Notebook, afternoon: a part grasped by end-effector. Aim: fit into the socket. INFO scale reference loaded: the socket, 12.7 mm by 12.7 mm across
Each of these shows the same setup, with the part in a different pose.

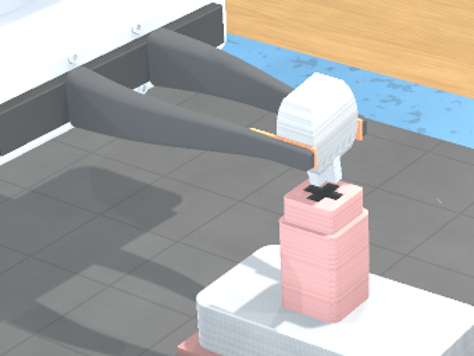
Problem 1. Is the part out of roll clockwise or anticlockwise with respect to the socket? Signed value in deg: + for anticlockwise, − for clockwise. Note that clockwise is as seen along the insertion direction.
-3

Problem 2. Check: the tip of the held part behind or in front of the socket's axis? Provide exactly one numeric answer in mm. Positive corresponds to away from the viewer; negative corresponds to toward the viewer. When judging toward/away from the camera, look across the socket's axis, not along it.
+4

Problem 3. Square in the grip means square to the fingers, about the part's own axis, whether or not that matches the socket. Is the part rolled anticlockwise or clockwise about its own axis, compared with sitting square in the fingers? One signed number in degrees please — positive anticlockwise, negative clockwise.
0

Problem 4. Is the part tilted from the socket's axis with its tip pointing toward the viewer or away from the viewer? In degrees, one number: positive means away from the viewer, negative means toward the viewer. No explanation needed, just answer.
+8
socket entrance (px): (323, 192)
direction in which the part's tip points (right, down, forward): [0.09, 0.72, 0.69]

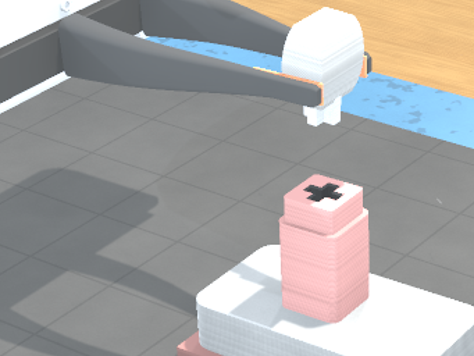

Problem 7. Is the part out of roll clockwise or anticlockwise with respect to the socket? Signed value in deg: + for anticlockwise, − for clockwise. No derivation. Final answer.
0

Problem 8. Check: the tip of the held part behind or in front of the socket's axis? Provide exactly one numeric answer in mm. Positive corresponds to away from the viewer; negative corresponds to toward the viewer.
0

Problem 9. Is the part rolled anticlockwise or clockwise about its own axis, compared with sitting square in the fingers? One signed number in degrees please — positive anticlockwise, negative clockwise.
0

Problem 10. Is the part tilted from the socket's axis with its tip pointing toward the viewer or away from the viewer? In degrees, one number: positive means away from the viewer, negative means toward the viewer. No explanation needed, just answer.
+2
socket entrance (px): (323, 192)
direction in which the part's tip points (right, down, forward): [-0.04, 0.80, 0.60]

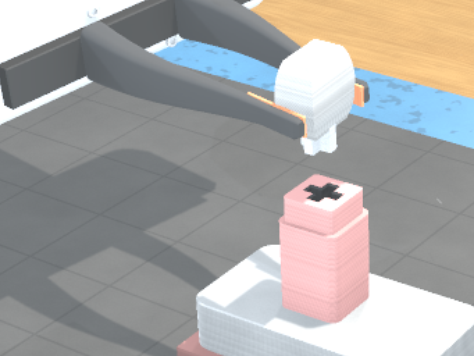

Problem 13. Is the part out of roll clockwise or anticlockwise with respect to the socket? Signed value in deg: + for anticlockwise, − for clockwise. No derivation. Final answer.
-1

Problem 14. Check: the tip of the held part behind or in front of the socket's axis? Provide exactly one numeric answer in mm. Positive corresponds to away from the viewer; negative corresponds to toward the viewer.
+5

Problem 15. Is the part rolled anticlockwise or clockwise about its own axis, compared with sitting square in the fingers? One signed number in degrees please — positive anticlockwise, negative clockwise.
+10

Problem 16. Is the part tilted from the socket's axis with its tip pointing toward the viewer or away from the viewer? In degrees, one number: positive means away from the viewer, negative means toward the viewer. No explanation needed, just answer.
+3
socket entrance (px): (323, 192)
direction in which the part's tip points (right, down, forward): [0.04, 0.78, 0.63]

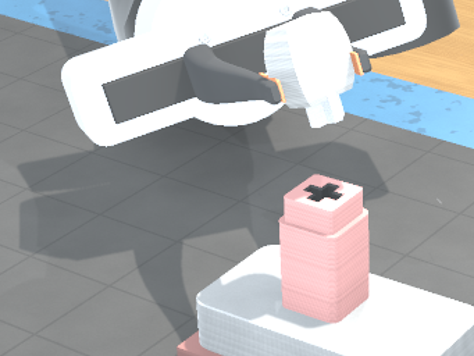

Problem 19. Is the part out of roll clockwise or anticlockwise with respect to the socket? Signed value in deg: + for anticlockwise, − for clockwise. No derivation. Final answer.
-15

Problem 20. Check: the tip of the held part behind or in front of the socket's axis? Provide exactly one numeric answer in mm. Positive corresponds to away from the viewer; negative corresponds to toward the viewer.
+3

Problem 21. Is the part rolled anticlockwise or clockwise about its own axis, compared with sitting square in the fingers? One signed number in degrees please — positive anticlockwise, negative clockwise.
+25

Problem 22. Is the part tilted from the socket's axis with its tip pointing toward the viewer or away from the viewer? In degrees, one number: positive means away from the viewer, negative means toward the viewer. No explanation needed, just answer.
-14
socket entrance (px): (323, 192)
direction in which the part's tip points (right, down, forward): [0.28, 0.89, 0.36]

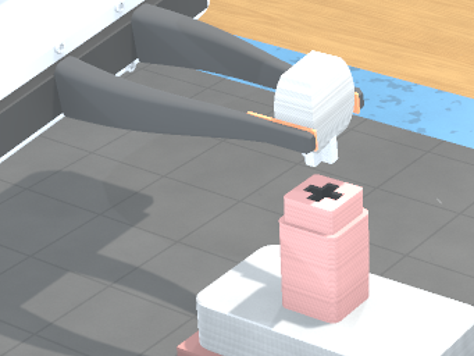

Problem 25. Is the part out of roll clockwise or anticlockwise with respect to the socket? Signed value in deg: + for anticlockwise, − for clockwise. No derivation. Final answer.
0

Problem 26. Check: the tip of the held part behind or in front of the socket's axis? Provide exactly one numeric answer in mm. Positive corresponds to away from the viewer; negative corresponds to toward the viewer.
+2

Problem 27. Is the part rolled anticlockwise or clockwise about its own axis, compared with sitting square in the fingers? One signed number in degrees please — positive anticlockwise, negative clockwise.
0

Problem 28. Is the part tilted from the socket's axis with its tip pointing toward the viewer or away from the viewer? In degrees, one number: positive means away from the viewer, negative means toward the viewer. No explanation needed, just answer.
+6
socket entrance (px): (323, 192)
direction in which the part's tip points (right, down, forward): [0.06, 0.75, 0.66]

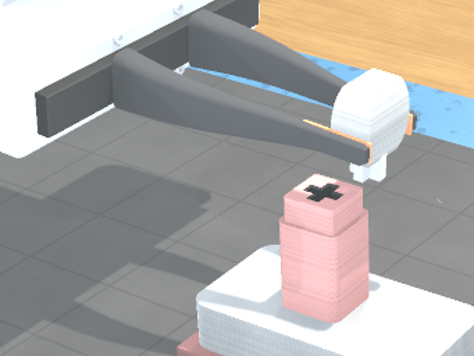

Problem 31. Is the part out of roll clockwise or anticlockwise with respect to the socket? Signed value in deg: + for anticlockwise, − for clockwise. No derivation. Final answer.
-1

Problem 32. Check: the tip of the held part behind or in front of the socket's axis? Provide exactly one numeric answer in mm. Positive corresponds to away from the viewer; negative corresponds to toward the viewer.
+4

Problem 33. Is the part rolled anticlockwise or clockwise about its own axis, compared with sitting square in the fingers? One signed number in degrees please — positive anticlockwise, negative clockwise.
0

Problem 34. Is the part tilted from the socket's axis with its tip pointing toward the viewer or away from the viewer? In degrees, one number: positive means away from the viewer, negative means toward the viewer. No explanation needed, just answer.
+1
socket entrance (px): (323, 192)
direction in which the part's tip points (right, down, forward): [-0.05, 0.80, 0.60]

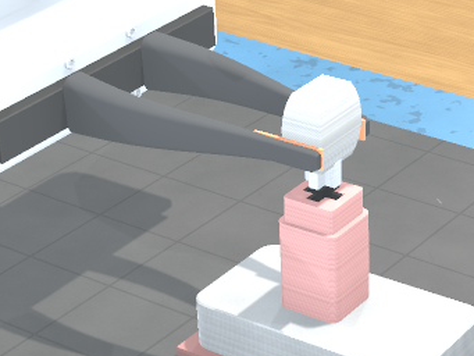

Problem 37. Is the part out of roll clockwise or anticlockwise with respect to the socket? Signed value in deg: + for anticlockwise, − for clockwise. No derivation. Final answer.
0

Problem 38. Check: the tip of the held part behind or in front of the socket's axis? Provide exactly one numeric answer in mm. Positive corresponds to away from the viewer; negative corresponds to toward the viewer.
0

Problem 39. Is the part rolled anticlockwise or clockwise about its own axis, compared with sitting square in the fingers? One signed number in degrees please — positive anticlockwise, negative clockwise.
0

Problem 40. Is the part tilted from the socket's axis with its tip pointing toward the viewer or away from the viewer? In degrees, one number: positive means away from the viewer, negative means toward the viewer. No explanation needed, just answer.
0
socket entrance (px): (323, 192)
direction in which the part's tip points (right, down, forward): [0.00, 0.81, 0.58]

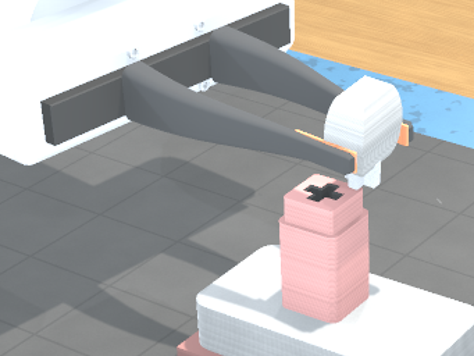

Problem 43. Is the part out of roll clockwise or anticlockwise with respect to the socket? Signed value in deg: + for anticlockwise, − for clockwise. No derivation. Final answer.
0

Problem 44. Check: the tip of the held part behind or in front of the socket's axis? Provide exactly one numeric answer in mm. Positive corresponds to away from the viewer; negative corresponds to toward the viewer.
+4

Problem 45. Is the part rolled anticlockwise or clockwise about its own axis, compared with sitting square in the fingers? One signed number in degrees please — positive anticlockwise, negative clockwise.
+9

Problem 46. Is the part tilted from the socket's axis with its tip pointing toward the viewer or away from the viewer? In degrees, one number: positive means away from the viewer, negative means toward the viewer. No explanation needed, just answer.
+5
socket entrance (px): (323, 192)
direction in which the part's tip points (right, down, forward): [-0.02, 0.76, 0.65]
